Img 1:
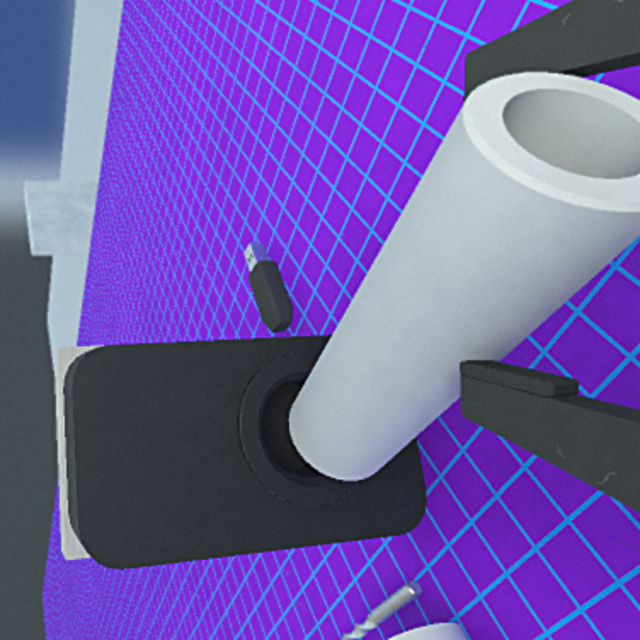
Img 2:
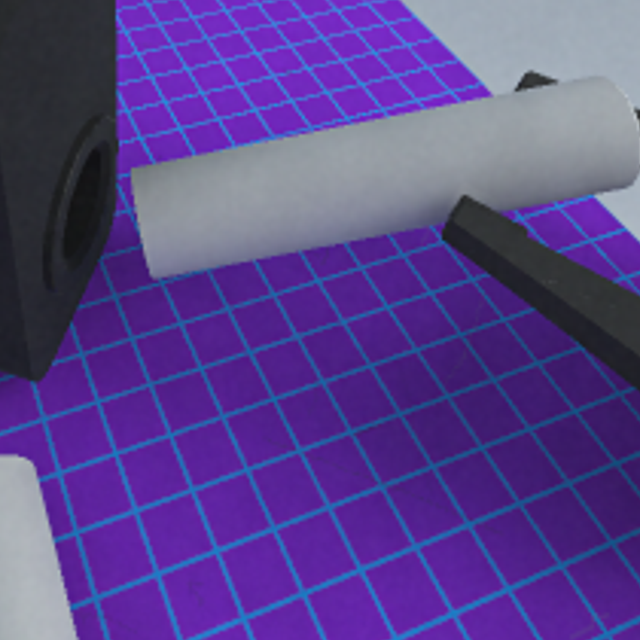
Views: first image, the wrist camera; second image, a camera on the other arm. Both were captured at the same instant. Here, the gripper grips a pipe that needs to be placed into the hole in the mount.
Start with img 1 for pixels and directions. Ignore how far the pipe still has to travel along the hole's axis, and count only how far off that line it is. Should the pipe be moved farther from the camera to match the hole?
No
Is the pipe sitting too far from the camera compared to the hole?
Yes
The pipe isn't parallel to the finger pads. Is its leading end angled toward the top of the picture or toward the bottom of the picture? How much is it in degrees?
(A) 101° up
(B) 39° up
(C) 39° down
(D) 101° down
C
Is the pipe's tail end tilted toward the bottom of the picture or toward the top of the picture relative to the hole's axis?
up
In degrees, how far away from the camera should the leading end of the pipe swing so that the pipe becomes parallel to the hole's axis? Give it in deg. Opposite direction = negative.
-16
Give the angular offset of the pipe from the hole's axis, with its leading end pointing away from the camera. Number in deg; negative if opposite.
16
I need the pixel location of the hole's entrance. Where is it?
(308, 427)
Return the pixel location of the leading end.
(337, 430)
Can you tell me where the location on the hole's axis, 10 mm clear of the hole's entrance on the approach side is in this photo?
(327, 430)
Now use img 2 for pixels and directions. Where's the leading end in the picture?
(142, 223)
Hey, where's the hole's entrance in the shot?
(88, 205)
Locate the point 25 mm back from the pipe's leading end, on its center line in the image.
(249, 202)
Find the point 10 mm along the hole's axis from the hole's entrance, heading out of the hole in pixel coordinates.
(129, 216)
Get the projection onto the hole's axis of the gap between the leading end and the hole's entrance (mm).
13.3
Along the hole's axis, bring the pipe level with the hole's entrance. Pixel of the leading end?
(88, 208)
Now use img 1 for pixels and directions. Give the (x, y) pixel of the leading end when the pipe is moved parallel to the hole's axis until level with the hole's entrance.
(311, 427)
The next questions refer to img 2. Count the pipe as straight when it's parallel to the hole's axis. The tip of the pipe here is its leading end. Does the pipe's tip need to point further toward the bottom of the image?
No
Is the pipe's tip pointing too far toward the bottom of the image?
Yes
